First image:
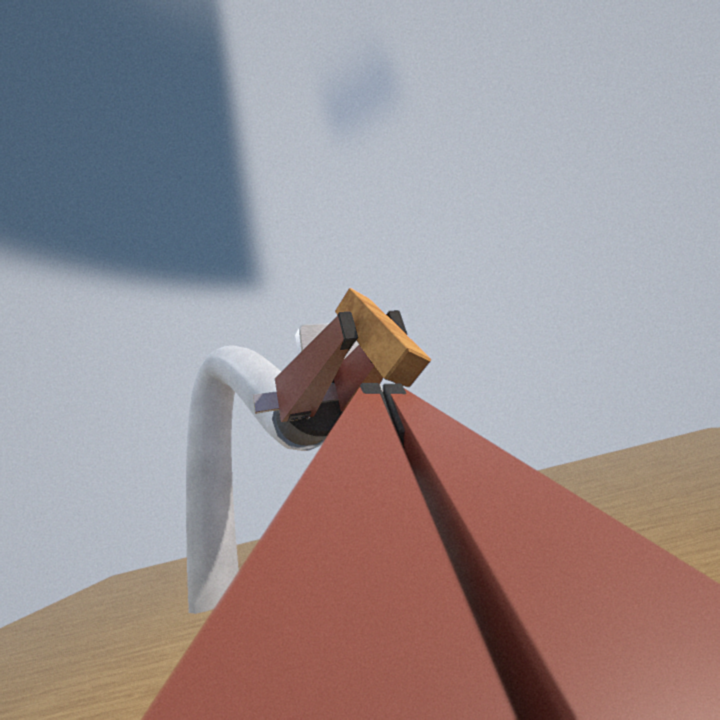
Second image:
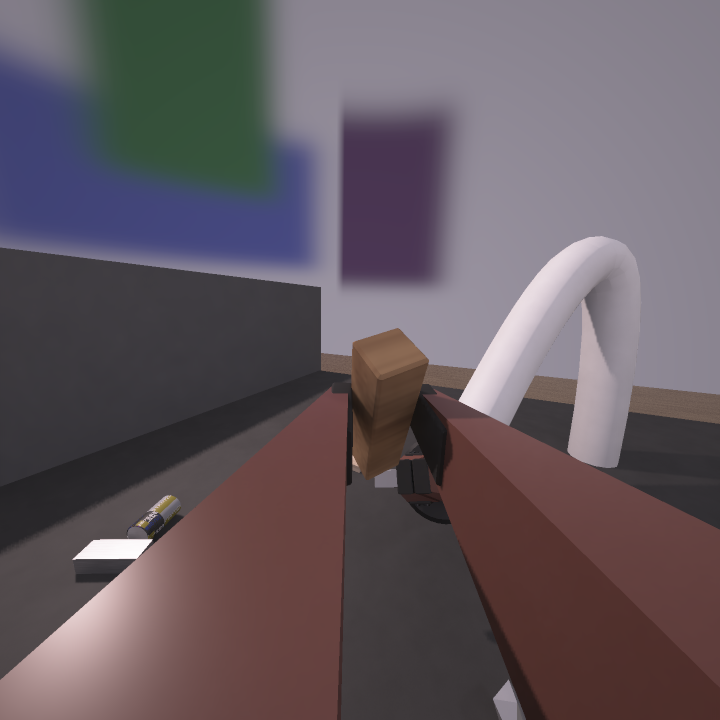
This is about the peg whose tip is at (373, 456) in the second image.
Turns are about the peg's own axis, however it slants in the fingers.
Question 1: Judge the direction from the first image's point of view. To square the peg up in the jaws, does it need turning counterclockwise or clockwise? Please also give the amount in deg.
27° counterclockwise
